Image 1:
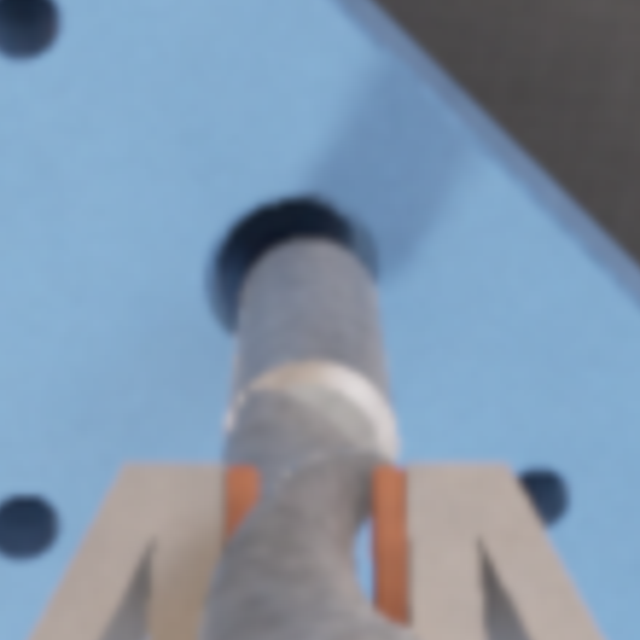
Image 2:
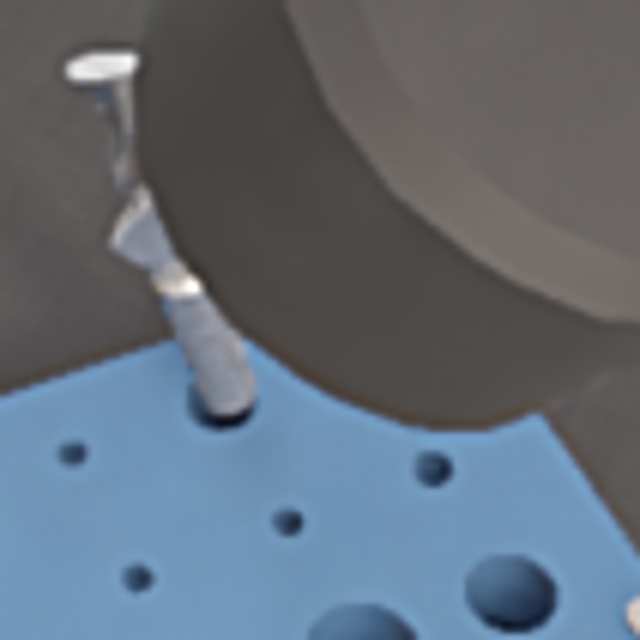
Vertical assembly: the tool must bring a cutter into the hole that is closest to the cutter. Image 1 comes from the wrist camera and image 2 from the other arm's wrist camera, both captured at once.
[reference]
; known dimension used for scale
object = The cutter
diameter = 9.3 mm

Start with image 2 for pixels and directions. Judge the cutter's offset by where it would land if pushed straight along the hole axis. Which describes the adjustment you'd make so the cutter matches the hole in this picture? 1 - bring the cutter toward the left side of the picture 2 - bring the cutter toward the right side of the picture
1
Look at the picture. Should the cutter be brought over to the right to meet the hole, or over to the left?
left
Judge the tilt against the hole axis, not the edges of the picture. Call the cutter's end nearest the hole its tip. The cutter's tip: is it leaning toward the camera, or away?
away
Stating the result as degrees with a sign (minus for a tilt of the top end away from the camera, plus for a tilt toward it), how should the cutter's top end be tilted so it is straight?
-6°
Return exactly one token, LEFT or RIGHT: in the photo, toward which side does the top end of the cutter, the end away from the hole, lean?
LEFT
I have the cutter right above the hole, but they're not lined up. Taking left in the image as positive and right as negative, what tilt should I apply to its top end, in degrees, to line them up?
-14°
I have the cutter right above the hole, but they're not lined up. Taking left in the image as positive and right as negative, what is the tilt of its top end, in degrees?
14°
